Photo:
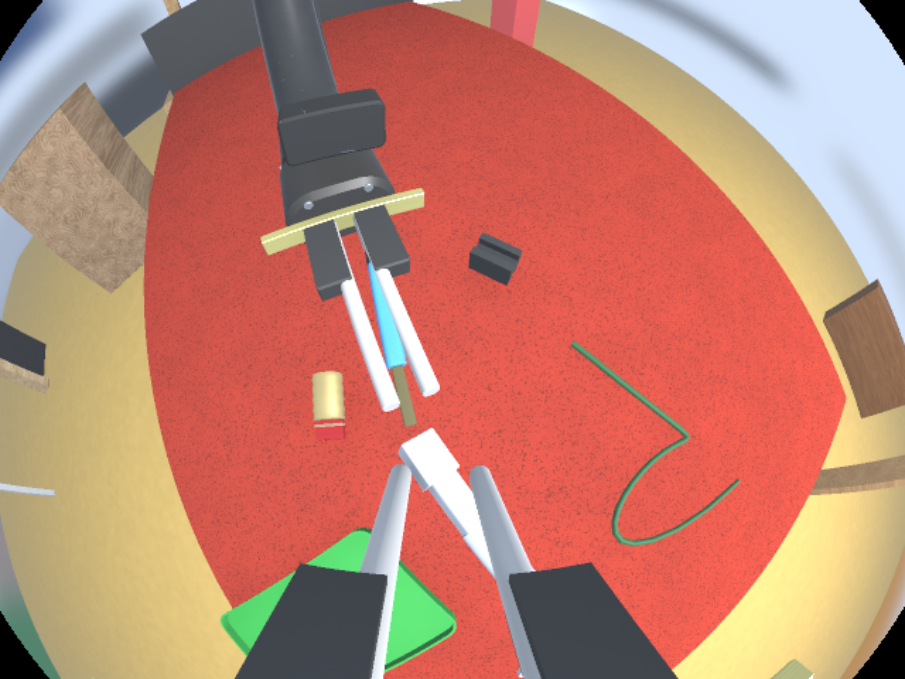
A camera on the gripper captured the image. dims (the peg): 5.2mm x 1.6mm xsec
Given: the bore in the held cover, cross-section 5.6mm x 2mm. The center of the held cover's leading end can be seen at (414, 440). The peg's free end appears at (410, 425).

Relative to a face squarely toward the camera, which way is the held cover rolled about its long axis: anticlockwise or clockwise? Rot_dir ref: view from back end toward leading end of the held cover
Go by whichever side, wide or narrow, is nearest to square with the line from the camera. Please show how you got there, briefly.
Across its leading end, its midline runs from (399, 448) to (429, 431)
Square to the camera, that would run from (399, 450) to (430, 430)
So it's rolled about 20° clockwise
Answer: clockwise
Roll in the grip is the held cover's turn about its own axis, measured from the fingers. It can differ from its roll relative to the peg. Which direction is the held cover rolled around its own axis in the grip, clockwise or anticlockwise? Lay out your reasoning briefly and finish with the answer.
Across its leading end, its midline runs from (399, 448) to (429, 431)
Square in the fingers, that would run from (398, 450) to (430, 430)
So it's rolled about 16° clockwise
Answer: clockwise
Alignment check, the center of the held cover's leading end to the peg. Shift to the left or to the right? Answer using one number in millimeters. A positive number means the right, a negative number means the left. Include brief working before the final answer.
Leading end at (414, 440), peg at (410, 425)
Gap along the axis ≈ 6.6 mm
Pushed straight on, it lands at (410, 423)
Its miss has a component of 0.1 px to the left
Scale that way ≈ 2.57 px/mm
Offset = 0.1 / 2.57 = 0.0 mm
Answer: 0.0
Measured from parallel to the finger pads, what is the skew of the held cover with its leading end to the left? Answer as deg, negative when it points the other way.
35
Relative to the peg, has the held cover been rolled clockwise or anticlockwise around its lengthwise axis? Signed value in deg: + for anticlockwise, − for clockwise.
-16
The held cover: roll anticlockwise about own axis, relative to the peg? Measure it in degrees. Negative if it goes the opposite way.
-16
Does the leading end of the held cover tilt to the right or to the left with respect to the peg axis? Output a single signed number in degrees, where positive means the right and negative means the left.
-19
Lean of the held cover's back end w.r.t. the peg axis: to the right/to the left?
right
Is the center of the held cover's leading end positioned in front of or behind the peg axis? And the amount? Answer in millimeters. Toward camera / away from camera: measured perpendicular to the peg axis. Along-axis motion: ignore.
Hard to tell from this view: probably between 15.0 mm in front and 2.0 mm in front. I'd look again from closer, or from another side.
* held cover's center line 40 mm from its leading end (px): (477, 526)
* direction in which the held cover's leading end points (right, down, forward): [-0.58, -0.73, 0.37]
